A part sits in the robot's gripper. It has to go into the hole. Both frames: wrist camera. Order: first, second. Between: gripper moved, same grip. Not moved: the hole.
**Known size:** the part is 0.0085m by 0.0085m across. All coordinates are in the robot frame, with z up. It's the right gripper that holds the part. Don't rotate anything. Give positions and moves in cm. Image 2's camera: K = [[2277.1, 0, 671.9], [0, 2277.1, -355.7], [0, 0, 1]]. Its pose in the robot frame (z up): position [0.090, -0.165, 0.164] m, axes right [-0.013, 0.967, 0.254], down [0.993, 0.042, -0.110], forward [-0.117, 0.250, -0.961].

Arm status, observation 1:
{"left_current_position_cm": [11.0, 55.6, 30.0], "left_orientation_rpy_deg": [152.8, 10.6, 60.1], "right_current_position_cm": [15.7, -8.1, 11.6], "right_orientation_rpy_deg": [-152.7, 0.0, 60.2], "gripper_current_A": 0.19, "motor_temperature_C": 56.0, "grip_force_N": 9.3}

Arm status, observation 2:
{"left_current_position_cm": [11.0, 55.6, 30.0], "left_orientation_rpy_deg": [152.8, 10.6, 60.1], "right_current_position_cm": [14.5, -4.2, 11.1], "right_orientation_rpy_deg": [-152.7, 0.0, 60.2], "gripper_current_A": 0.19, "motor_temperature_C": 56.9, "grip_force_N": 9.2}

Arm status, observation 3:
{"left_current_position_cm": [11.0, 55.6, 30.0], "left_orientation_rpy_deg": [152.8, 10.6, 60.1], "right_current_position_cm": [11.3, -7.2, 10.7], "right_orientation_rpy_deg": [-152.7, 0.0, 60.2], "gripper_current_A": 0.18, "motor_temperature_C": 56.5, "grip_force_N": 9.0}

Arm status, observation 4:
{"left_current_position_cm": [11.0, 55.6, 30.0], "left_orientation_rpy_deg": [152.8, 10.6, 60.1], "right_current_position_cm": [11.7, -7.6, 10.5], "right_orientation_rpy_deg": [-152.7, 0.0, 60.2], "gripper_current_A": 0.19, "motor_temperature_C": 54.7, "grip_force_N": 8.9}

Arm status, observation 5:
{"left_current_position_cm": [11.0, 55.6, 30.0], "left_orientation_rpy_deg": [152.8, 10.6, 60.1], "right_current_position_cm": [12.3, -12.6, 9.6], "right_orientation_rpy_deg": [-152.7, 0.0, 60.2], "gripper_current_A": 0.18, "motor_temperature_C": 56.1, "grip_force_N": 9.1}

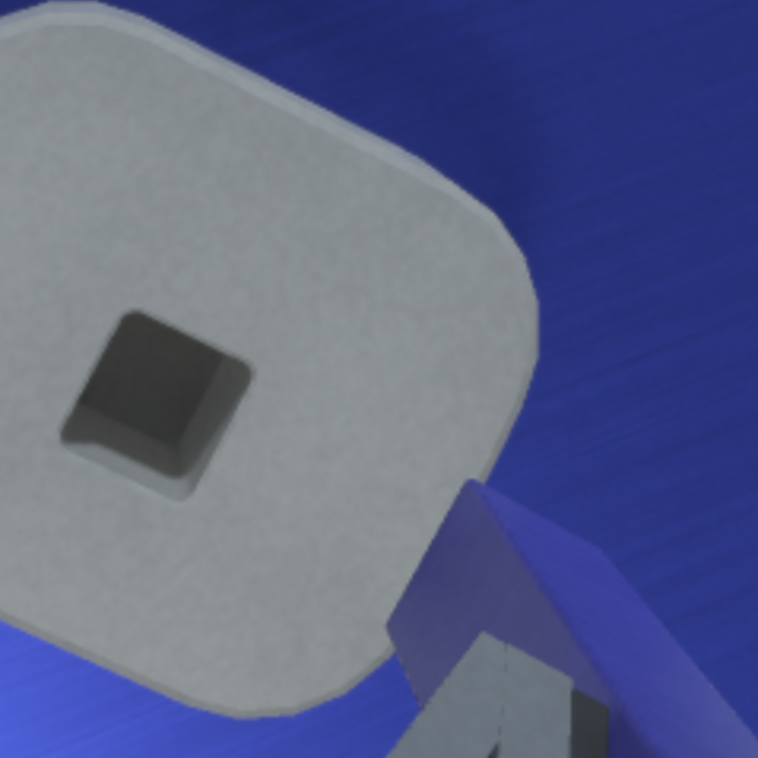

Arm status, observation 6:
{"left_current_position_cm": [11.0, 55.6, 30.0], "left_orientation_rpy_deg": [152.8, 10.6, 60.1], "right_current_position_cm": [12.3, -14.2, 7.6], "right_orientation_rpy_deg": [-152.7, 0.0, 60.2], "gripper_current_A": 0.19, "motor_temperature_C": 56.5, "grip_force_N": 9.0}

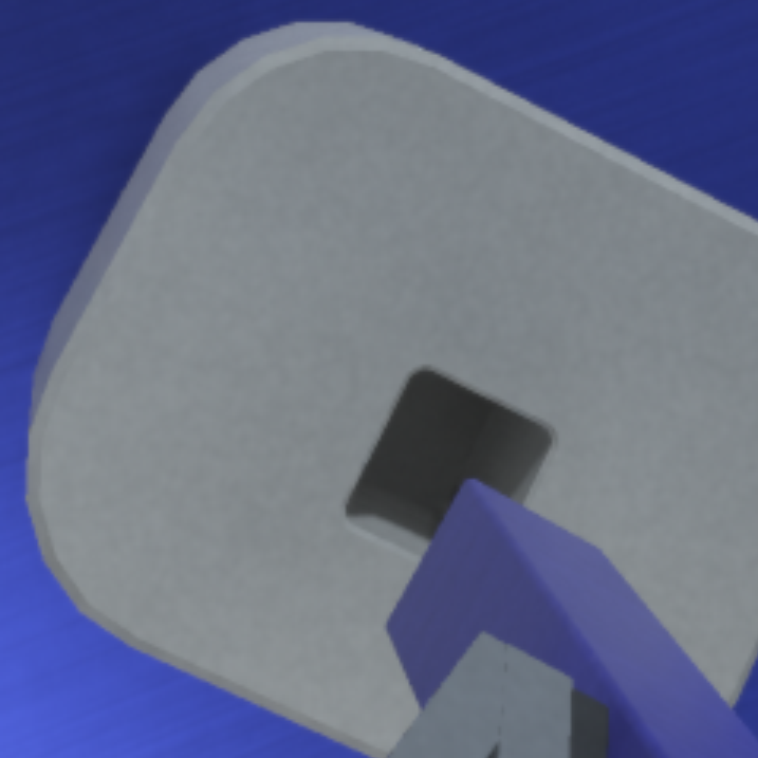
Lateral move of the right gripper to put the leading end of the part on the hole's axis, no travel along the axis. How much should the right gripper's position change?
[-0.1, 0.1, 0.0]
